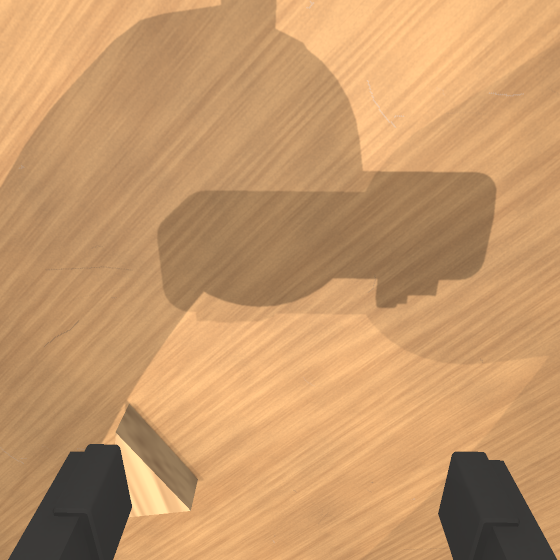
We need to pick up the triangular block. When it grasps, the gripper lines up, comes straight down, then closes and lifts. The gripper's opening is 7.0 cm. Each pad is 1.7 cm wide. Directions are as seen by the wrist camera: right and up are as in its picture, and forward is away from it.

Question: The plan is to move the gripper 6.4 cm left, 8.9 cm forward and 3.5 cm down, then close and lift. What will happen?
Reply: It's held firmly, and lifts cleanly.

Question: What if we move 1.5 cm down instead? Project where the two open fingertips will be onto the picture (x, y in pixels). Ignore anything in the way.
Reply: (127, 542) and (444, 549)

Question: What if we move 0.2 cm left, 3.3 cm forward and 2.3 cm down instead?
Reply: (159, 505) and (396, 510)
